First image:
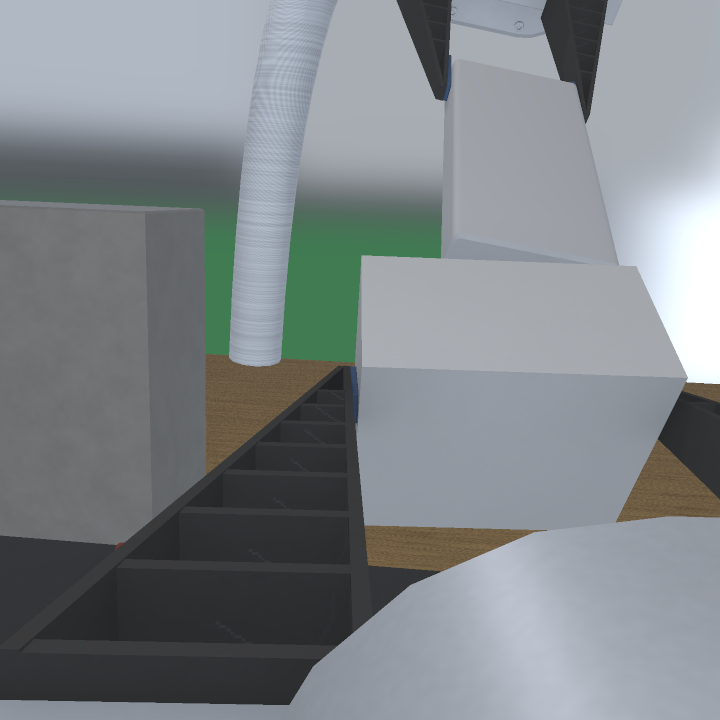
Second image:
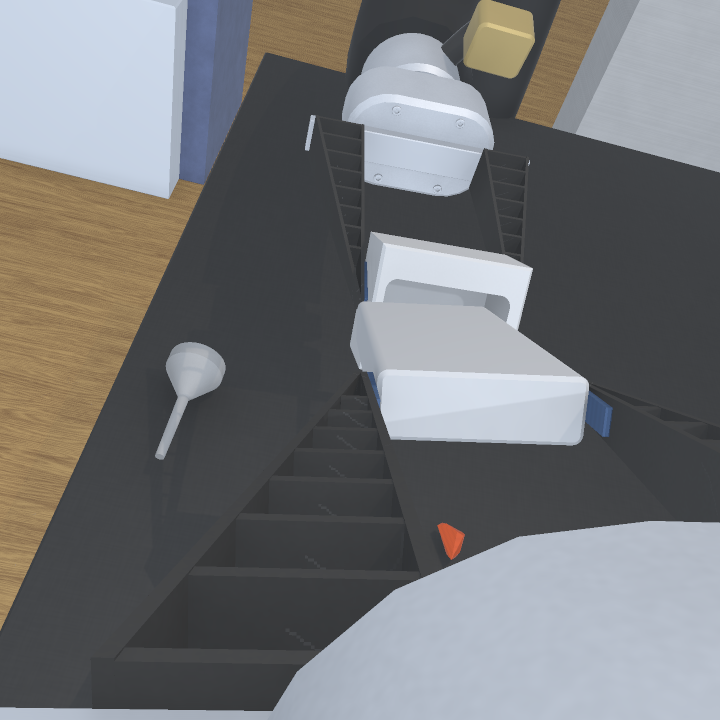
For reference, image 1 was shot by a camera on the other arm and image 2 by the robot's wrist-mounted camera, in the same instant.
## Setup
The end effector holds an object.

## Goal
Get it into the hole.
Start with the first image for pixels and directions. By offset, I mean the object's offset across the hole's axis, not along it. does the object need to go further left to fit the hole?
yes
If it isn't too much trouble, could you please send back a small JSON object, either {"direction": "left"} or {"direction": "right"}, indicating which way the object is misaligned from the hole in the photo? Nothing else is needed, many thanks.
{"direction": "right"}
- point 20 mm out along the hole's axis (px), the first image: (476,284)
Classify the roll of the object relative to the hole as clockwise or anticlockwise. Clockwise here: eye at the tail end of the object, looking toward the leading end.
anticlockwise
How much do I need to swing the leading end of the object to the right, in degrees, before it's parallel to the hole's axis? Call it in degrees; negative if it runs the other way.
6.0
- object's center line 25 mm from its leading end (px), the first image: (523,218)
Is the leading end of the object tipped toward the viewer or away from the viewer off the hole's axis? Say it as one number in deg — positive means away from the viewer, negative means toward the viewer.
1.4
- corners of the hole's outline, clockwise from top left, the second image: (387,277), (512,297), (500,346), (378,328)
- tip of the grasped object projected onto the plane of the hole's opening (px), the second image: (407,308)
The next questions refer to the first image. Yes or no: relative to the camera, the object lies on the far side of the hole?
Yes
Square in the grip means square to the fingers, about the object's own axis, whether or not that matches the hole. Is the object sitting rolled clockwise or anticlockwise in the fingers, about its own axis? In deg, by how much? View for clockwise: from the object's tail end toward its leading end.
0.0 deg
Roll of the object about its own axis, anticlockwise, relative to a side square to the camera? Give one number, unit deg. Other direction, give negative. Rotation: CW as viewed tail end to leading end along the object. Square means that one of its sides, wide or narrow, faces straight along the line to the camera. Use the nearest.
23.8
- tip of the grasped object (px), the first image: (529,273)
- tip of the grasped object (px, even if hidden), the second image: (421,325)
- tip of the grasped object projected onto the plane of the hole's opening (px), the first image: (547,339)
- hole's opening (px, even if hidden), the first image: (485,334)
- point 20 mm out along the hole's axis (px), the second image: (458,325)
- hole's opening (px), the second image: (445,312)
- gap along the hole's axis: 0.0270 m
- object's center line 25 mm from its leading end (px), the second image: (431,338)
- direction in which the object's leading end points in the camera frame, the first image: [-0.09, 0.72, -0.68]
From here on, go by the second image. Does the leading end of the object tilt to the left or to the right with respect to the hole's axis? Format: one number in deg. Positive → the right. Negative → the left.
4.4
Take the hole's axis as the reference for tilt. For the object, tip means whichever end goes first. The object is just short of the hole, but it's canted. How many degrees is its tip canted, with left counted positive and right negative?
-4.4°
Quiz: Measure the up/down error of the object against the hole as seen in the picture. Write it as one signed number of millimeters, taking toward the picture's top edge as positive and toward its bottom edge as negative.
+2.1 mm
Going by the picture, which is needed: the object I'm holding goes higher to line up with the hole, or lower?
lower
